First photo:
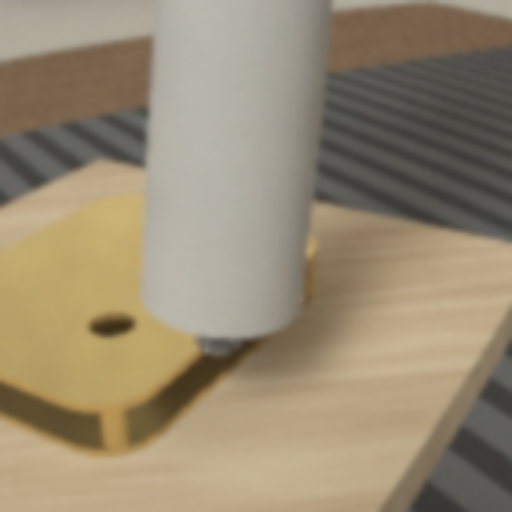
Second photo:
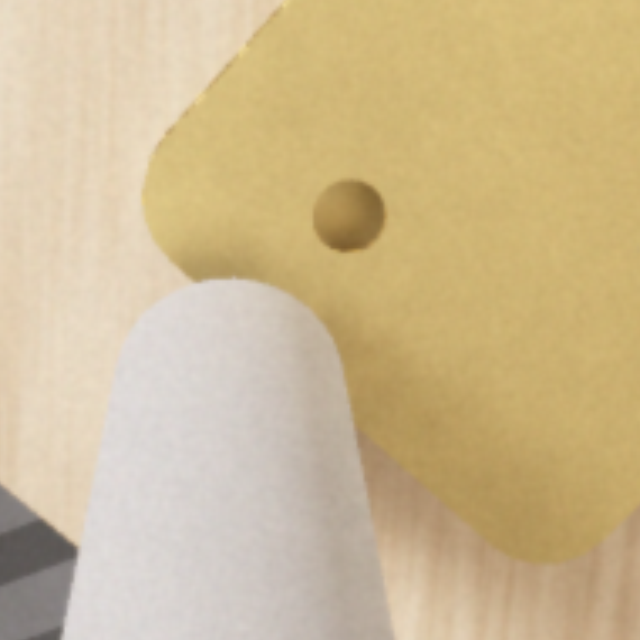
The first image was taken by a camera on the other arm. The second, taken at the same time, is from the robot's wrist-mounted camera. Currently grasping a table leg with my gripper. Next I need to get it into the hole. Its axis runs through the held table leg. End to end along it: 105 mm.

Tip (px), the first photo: (217,342)
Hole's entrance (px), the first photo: (111,324)
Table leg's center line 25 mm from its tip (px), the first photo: (225,237)
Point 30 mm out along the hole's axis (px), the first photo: (99,204)
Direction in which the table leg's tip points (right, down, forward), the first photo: [-0.08, 0.87, 0.48]
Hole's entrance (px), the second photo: (349,216)
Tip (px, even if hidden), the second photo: (229,360)
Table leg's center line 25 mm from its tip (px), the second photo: (229,425)
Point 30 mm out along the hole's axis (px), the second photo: (379,250)
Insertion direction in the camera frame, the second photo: [-0.03, -0.22, 0.98]
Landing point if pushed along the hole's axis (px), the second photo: (228,355)
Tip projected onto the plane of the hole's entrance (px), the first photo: (218,355)
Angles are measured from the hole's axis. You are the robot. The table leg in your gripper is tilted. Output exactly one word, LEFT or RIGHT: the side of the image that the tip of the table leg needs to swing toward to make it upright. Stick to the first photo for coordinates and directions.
RIGHT
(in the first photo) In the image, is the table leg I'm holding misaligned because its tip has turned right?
No
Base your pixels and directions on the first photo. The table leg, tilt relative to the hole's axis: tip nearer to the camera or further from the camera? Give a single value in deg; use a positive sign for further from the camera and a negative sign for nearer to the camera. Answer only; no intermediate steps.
2
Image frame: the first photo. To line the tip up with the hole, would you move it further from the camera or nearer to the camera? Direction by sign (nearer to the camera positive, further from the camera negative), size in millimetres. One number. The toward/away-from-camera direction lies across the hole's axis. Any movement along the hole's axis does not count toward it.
-17
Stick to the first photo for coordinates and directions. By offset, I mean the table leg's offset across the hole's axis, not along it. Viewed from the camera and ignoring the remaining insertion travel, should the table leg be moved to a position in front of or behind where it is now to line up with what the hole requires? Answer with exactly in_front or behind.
behind
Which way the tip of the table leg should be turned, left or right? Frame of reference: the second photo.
It should be turned to the left.
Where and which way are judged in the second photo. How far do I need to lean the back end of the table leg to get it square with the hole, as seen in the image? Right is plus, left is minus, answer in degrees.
2°
